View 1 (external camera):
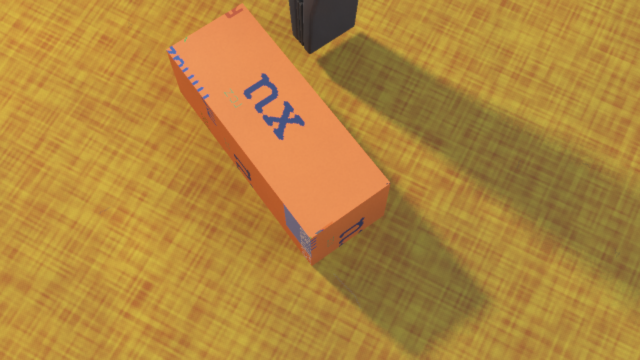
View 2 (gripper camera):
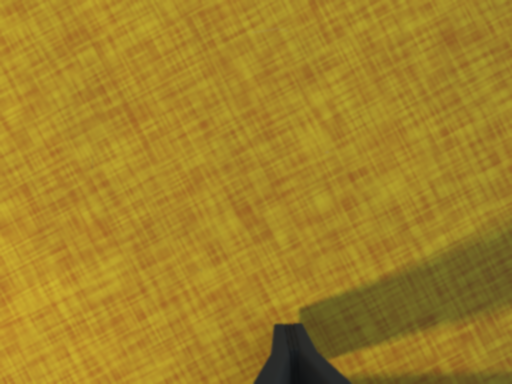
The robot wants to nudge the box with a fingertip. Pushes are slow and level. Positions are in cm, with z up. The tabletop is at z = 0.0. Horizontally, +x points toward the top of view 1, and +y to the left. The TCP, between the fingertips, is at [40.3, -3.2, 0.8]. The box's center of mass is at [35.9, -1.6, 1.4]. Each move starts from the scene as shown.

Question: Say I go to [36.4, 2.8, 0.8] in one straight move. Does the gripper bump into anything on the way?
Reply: Yes.

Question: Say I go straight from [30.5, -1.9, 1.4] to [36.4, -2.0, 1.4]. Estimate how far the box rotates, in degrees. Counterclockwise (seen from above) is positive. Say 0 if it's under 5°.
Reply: 34

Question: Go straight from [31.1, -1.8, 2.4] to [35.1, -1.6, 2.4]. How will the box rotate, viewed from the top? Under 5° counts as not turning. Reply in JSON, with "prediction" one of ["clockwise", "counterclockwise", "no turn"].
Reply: {"prediction": "counterclockwise"}

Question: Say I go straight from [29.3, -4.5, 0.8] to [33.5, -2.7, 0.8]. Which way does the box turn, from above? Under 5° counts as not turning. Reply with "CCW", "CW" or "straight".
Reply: straight

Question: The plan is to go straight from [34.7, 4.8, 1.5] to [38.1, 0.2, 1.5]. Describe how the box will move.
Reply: It slides, and turns clockwise by about 25° (seen from above).

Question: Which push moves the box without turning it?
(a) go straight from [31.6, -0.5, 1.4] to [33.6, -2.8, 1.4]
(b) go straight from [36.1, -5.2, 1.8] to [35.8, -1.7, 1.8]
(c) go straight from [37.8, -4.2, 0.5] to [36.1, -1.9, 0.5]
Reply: (c)

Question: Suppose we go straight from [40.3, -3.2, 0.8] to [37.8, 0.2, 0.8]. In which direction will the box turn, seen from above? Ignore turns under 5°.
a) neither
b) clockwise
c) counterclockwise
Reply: c

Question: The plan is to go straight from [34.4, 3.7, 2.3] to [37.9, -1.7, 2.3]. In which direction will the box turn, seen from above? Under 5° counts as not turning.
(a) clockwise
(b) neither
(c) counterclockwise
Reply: a

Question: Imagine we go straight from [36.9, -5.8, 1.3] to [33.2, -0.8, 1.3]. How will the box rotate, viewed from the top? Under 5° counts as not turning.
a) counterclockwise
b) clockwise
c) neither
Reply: b

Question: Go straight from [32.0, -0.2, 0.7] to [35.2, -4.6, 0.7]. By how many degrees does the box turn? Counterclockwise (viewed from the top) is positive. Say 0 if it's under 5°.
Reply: 50

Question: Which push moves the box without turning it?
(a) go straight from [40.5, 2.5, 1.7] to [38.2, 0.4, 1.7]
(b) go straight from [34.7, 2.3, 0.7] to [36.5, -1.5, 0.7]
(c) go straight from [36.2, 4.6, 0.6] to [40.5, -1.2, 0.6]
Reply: (a)
